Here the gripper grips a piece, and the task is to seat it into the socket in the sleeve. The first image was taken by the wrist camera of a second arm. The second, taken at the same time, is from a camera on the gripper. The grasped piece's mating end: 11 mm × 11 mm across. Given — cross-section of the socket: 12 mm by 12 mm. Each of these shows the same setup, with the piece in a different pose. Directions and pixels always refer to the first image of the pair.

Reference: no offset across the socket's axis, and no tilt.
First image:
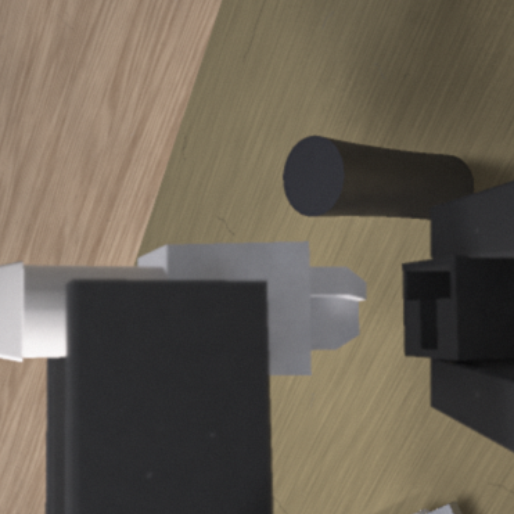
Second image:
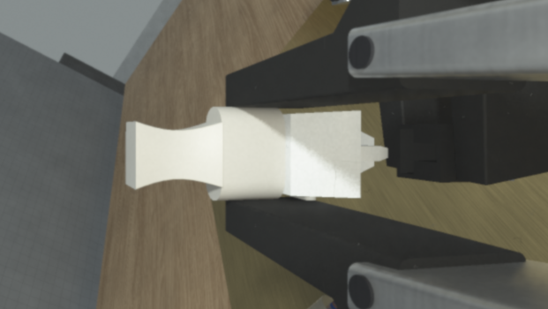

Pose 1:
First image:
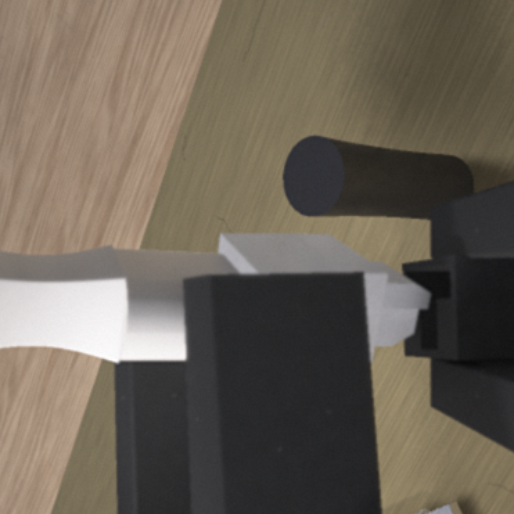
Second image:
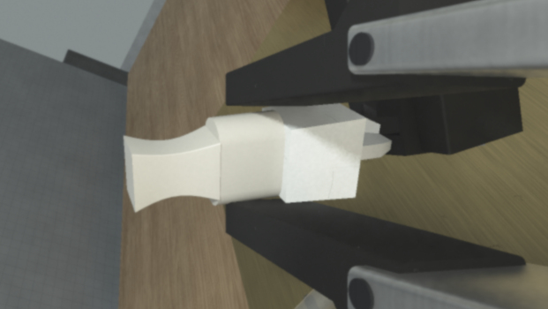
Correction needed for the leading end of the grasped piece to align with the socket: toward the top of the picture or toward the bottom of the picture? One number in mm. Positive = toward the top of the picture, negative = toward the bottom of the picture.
-0.1

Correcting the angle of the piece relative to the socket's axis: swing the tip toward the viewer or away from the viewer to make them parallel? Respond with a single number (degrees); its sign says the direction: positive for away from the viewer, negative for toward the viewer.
1

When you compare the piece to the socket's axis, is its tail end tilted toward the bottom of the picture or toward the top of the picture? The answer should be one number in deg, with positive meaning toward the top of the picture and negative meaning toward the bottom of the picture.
2

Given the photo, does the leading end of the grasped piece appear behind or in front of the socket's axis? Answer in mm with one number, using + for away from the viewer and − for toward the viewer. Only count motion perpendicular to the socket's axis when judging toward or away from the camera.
3.4

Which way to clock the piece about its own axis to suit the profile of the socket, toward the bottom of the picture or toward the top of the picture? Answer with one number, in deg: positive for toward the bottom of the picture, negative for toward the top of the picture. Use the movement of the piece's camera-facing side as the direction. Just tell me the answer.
-21
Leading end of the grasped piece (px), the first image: (414, 308)
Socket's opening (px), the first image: (428, 308)
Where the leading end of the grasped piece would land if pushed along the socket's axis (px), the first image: (416, 308)
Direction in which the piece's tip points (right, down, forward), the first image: [0.94, 0.04, 0.35]

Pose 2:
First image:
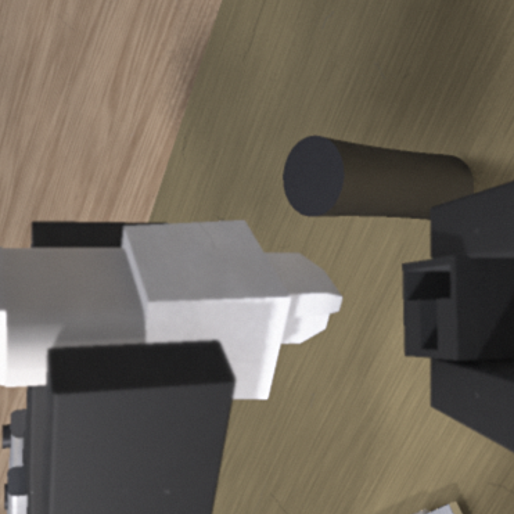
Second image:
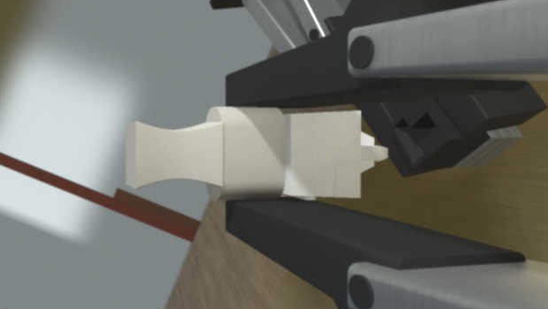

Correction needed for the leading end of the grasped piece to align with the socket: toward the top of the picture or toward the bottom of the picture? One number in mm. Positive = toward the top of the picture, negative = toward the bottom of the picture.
-0.8

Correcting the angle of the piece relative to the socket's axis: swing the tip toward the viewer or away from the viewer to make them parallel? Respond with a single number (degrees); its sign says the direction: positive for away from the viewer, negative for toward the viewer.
-1

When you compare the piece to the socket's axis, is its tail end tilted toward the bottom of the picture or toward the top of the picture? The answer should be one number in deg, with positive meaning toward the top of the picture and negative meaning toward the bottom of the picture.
-1

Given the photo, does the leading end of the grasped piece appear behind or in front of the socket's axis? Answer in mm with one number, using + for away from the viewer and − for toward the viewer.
5.2

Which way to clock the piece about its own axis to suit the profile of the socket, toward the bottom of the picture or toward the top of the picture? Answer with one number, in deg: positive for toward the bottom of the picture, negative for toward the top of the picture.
-36
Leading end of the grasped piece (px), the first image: (327, 303)
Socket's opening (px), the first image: (428, 308)
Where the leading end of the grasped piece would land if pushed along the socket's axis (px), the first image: (409, 303)
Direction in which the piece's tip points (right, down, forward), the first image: [0.93, -0.01, 0.38]

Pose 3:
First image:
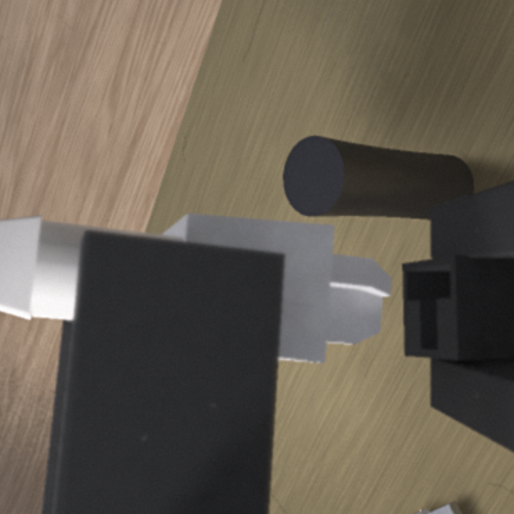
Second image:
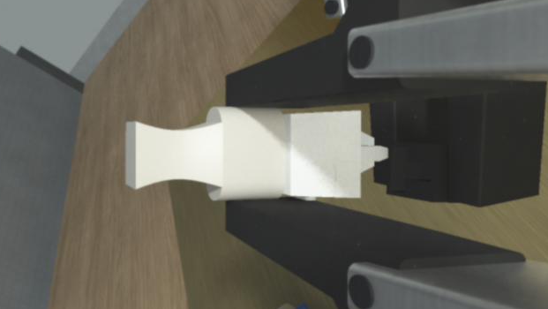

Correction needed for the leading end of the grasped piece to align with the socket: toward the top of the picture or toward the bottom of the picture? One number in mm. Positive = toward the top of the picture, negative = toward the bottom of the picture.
-0.5

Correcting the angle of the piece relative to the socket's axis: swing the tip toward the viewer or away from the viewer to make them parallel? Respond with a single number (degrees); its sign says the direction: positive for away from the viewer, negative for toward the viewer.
3

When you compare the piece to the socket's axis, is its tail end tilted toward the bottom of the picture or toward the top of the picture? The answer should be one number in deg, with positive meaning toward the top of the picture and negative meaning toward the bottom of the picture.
6

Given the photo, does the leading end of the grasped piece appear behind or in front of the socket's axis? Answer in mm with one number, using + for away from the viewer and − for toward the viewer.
-4.4

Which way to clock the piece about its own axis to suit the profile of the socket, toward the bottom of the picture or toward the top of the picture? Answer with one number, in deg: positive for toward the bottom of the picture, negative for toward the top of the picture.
1
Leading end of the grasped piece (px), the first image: (378, 305)
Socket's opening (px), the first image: (428, 308)
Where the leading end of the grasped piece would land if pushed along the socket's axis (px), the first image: (444, 305)
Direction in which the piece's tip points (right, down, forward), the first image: [0.95, 0.11, 0.31]

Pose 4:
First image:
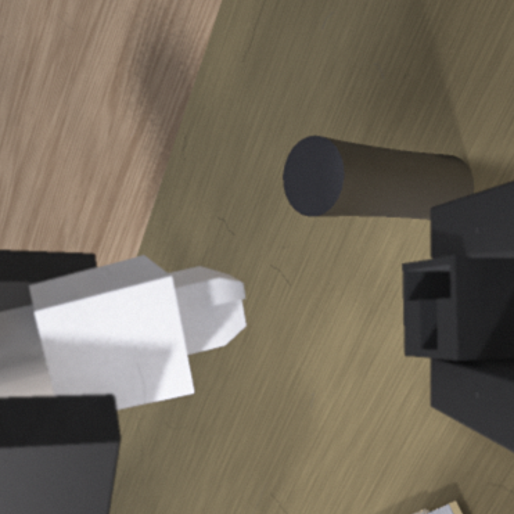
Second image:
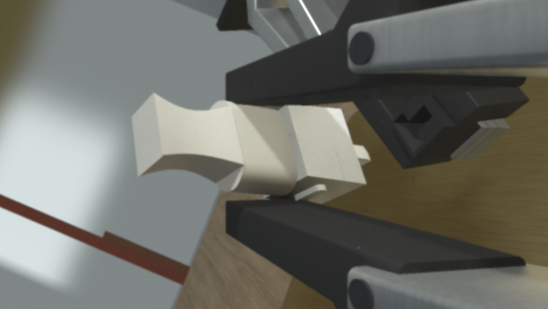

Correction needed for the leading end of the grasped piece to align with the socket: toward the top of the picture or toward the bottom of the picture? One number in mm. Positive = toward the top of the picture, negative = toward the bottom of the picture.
-1.2

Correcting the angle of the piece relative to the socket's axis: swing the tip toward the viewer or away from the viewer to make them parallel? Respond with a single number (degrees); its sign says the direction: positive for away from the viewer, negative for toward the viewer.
3

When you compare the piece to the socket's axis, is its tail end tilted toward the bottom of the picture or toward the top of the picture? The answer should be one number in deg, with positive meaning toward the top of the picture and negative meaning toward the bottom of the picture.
-13

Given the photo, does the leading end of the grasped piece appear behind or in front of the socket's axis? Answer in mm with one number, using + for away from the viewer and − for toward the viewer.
12.9

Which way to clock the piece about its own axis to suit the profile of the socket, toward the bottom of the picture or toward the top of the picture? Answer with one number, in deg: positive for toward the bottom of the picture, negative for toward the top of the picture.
-13
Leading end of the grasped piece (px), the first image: (239, 301)
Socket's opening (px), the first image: (428, 308)
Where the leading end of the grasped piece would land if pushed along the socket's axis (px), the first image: (385, 300)
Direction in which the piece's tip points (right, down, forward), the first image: [0.92, -0.22, 0.32]
